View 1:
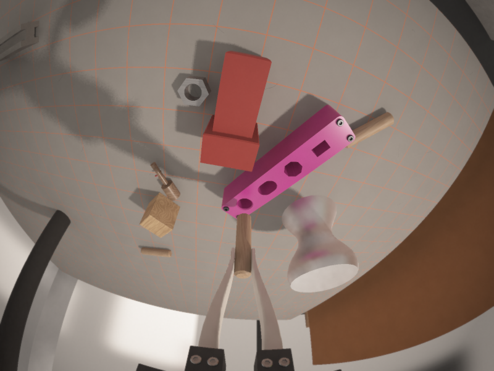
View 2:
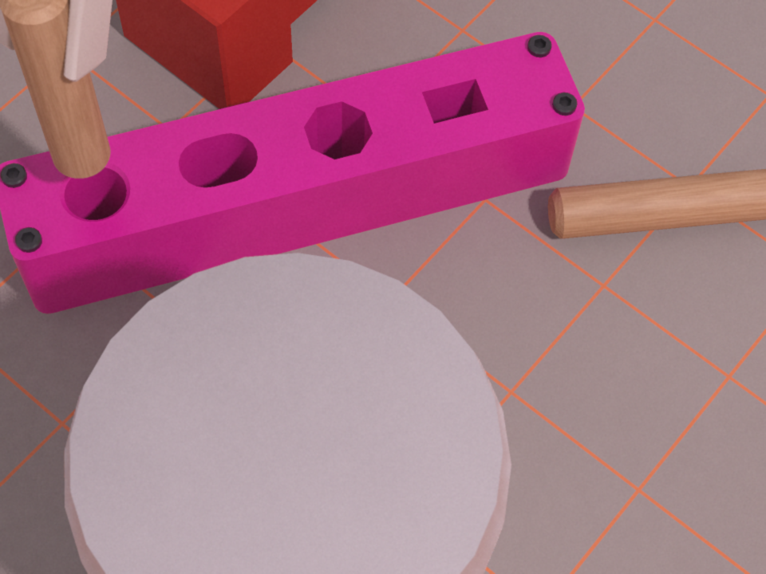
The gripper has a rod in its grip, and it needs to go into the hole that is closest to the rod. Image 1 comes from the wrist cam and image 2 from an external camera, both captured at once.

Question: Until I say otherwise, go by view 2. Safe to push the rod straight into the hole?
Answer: Yes. It's lined up and straight, so guide it straight in.
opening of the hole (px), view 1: [244, 204]
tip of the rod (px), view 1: [244, 216]
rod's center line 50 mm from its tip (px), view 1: [243, 257]
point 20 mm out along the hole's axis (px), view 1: [244, 218]
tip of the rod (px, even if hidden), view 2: [82, 157]
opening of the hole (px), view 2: [94, 191]
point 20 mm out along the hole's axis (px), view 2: [82, 151]
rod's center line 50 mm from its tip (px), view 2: [47, 41]
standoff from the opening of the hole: 17.6 mm
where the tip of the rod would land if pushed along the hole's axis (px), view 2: [93, 191]
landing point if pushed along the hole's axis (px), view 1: [244, 204]
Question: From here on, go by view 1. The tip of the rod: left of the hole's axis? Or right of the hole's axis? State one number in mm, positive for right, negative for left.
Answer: -0.2
